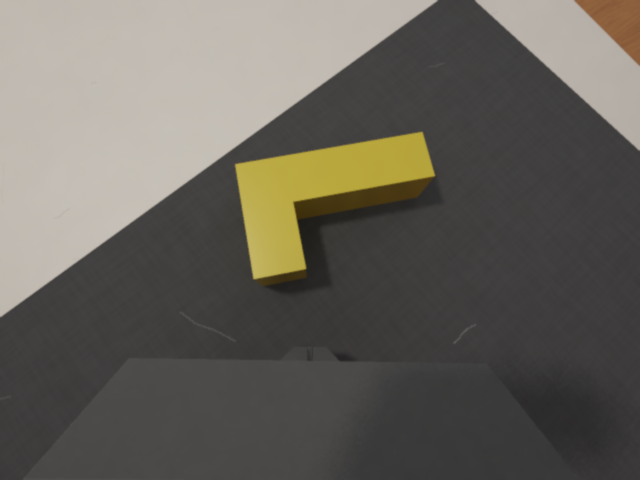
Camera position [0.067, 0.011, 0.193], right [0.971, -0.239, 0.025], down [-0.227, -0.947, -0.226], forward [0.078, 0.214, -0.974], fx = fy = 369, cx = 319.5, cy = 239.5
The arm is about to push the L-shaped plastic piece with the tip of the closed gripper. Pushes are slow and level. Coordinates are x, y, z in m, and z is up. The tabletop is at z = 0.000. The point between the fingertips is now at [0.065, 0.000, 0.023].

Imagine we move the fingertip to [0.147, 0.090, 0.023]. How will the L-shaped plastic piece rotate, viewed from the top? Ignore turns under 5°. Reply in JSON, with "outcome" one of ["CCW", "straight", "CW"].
{"outcome": "CCW"}

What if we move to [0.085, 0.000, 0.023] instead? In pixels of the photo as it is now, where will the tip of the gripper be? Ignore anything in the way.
[354, 341]

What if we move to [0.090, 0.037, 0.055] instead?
[350, 242]

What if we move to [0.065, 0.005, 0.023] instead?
[307, 341]

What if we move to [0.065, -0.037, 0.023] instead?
[330, 441]

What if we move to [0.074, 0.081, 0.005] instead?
[292, 192]
